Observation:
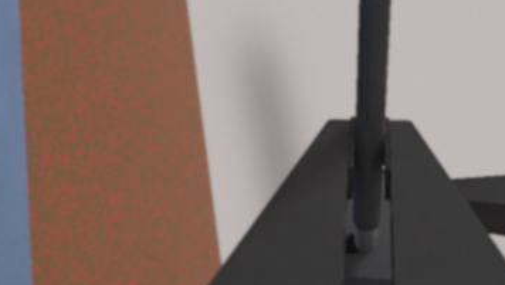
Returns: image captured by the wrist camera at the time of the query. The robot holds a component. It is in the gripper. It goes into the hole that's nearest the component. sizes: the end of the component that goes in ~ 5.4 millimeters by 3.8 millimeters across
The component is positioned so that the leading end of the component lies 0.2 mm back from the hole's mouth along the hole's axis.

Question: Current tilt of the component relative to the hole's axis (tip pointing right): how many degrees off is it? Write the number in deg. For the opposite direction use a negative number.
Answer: -1.2
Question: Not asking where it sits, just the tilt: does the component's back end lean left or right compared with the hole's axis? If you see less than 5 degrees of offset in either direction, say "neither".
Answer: neither
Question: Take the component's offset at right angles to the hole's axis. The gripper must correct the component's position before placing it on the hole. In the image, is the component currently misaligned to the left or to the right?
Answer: To the right
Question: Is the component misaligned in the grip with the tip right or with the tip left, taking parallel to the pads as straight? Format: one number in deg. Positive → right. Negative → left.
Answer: -1.2
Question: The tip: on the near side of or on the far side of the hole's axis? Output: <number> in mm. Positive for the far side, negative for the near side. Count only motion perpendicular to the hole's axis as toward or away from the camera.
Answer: -0.2
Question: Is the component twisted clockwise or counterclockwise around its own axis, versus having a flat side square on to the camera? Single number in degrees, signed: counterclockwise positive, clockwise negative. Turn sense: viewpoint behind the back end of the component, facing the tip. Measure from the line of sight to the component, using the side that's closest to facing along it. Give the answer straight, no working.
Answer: +0.7
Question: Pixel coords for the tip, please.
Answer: [365, 242]
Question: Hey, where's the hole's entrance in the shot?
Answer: [353, 243]
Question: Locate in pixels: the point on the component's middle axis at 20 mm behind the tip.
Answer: [369, 151]
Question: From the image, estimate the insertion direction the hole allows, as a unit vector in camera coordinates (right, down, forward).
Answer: [-0.01, 0.88, 0.47]
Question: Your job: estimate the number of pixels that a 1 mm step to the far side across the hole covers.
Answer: 3.5
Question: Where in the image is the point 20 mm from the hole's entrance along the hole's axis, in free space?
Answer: [353, 152]
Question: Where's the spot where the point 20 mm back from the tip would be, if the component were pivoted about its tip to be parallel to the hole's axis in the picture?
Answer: [366, 152]
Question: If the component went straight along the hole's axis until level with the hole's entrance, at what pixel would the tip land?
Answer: [365, 243]
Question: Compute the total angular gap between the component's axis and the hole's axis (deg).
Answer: 1.3
